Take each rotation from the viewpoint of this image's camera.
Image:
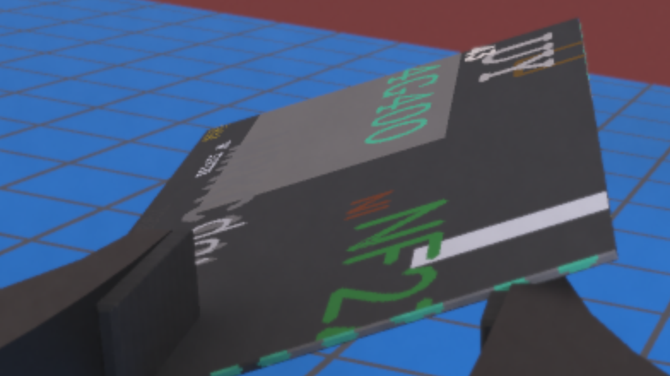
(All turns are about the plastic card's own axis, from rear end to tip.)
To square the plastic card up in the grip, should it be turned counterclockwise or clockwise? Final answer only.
Clockwise
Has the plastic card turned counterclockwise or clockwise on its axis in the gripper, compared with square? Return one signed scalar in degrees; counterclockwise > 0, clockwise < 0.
18.1
